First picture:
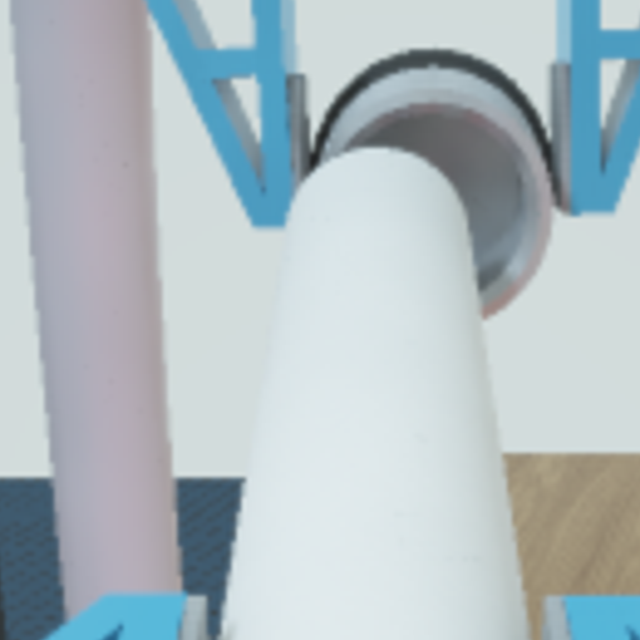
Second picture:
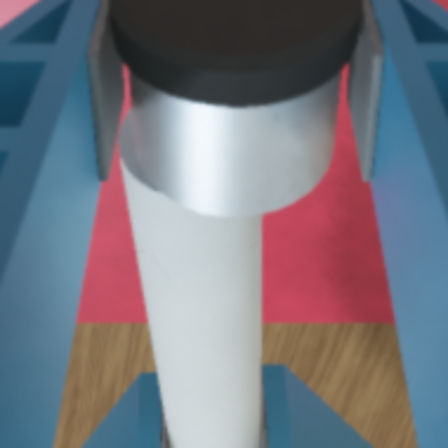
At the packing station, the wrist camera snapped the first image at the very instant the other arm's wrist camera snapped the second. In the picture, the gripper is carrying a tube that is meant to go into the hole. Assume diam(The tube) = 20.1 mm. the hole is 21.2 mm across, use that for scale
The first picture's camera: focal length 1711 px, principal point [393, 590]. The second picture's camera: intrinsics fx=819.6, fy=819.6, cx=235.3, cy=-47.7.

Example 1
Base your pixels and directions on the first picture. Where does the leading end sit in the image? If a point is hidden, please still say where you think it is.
[377, 239]

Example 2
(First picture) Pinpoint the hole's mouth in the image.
[431, 214]

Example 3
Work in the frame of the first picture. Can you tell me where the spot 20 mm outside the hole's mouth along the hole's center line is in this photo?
[431, 253]

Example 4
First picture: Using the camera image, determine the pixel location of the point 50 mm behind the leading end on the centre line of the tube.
[376, 420]

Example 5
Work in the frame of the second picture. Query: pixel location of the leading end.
[190, 134]

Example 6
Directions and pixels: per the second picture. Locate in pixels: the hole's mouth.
[234, 134]

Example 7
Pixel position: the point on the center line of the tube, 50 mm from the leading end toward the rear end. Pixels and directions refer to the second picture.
[205, 311]

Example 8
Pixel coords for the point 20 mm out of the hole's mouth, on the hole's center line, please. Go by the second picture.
[233, 228]

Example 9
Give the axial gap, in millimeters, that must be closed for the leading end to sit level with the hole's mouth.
2 mm

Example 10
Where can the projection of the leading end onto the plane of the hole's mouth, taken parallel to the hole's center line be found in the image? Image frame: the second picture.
[190, 122]

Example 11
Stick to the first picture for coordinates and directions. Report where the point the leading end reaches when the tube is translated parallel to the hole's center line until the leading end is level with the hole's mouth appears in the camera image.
[377, 235]

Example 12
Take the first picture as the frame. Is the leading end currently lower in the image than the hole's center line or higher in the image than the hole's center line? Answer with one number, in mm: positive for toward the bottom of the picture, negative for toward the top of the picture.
+2

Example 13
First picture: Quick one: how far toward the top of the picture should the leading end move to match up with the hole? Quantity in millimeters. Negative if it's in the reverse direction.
+2

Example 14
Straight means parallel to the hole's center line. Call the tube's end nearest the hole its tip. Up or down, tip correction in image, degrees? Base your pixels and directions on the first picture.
Down 5°

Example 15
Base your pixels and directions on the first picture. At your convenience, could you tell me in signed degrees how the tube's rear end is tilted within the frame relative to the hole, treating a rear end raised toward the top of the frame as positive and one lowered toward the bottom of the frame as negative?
-5°

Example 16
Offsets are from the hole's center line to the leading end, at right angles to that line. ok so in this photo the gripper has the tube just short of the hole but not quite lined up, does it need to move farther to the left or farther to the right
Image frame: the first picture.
farther to the right

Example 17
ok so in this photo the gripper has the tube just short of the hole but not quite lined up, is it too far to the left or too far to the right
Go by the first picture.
too far to the left

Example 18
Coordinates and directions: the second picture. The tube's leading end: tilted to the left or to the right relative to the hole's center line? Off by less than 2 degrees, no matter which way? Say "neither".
neither
